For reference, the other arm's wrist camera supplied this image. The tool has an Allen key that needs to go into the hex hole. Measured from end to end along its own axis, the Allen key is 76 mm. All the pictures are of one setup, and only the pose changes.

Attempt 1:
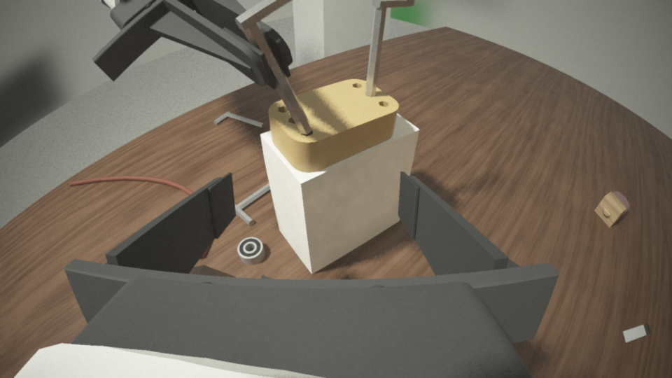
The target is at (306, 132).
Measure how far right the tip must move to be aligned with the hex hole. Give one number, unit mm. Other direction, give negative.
0
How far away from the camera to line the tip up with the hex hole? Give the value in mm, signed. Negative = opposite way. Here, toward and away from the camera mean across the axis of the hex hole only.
0
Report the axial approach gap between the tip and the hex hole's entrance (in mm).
1 mm

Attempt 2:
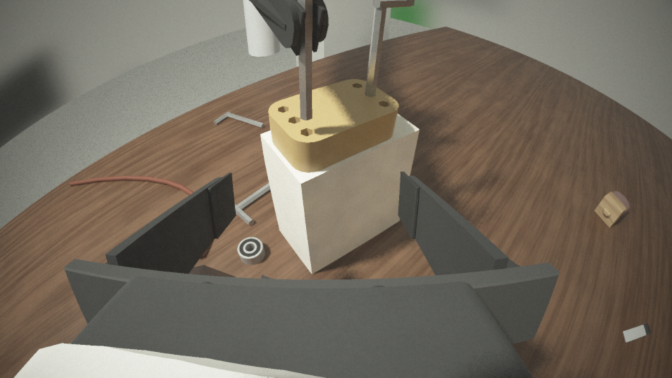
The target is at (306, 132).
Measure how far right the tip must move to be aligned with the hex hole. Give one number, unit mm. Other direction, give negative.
0
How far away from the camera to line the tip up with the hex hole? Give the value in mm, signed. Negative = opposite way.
0
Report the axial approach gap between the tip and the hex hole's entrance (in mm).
10 mm

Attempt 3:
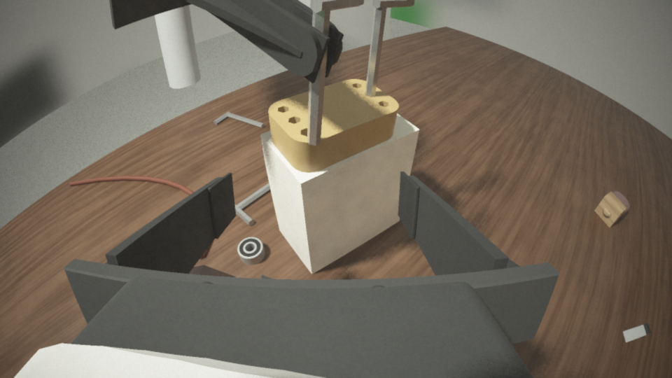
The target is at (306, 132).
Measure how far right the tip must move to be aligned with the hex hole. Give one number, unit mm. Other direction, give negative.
-4
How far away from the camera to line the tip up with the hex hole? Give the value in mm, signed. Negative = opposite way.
+9
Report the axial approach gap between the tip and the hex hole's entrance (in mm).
0 mm

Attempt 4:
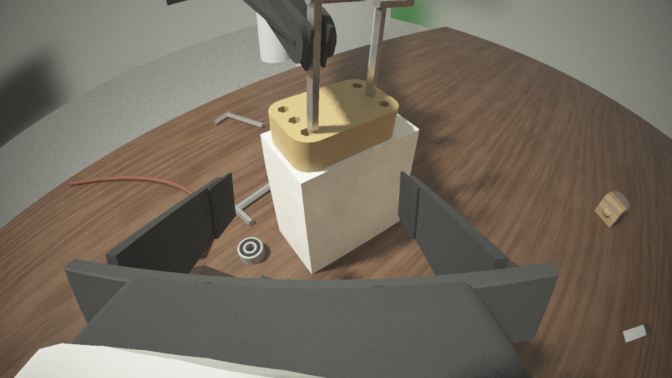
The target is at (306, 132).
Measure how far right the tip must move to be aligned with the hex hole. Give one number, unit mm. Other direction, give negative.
-3
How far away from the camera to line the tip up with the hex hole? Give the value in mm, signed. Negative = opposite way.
-2
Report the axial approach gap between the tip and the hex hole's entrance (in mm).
2 mm

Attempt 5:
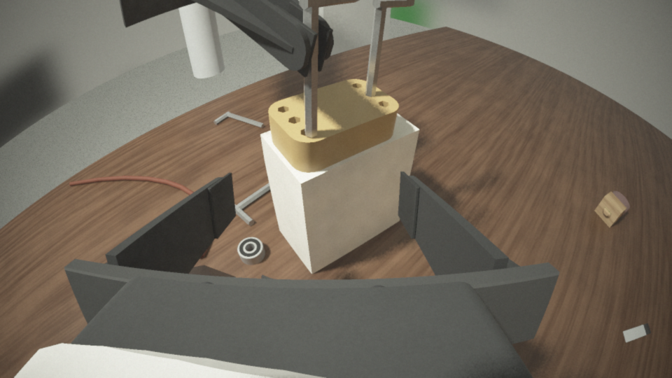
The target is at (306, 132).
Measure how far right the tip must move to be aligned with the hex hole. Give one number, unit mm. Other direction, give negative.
-2
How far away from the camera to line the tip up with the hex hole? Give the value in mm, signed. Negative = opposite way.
+3
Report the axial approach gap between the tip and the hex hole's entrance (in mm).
1 mm
